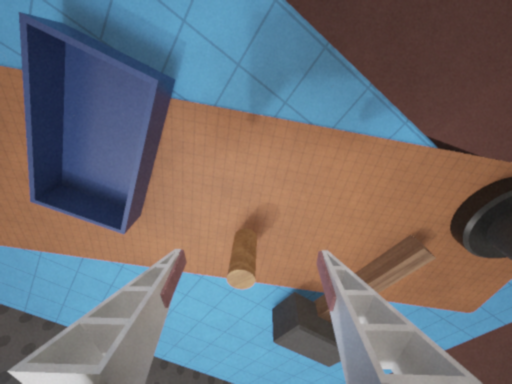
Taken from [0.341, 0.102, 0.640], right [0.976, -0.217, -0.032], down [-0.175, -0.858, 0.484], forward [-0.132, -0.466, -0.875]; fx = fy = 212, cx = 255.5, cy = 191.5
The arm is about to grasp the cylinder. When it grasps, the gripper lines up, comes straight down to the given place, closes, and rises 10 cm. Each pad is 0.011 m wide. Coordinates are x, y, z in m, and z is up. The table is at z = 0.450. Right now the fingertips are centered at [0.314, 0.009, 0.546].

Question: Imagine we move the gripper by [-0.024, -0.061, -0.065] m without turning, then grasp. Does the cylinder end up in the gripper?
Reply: Yes

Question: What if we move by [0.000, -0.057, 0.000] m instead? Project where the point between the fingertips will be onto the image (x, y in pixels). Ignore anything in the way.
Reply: [268, 312]

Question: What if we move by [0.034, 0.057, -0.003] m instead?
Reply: [293, 155]
